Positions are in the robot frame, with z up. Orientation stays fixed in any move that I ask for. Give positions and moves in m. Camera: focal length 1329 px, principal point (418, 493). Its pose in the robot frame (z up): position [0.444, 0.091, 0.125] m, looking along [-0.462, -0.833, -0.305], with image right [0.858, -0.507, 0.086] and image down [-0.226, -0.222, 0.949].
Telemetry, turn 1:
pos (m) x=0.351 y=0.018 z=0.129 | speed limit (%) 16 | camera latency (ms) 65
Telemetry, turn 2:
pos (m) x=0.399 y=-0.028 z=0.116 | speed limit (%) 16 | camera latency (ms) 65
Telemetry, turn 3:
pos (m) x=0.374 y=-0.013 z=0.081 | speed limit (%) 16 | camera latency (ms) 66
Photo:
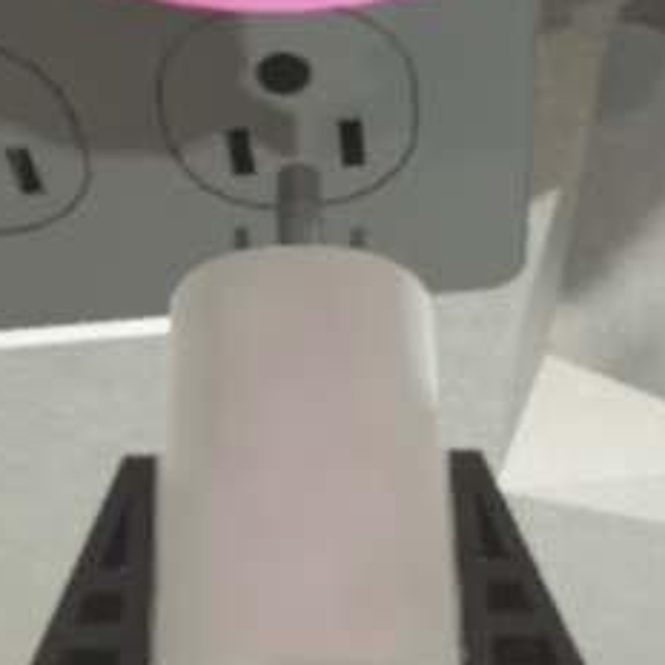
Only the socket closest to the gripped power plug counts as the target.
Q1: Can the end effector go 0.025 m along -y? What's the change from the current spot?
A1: x=0.000 y=-0.025 z=0.000
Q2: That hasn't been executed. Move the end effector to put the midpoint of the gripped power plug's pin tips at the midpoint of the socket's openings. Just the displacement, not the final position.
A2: x=0.001 y=0.001 z=-0.011
